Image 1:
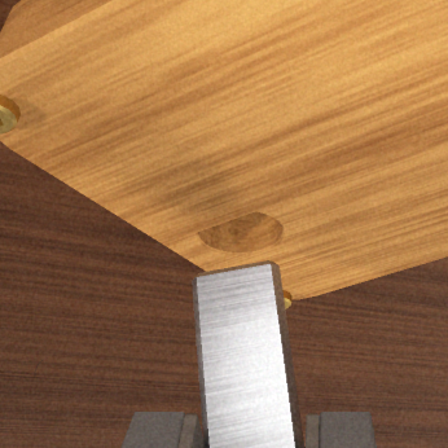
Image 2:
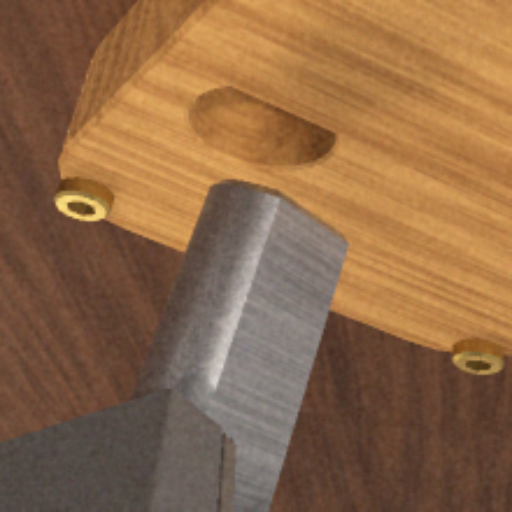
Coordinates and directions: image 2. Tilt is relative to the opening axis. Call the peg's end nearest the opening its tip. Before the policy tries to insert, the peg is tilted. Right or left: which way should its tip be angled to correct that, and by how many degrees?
Left, 10 degrees

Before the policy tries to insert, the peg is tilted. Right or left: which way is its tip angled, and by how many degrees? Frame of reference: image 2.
Right, 10 degrees

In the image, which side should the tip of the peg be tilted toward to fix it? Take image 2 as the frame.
Left

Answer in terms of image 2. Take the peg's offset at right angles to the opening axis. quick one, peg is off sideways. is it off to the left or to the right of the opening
to the right

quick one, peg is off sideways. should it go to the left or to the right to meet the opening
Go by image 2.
to the left

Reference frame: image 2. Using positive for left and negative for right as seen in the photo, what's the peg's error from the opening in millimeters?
-3.3 mm

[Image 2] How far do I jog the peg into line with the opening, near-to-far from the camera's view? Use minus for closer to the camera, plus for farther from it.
+2.5 mm

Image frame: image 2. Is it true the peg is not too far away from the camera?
Yes

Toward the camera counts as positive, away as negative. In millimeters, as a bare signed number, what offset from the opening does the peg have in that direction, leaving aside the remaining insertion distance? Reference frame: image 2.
2.5

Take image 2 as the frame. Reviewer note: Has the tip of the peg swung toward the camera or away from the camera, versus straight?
The tip has swung 16° toward the camera.

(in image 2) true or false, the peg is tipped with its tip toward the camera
true
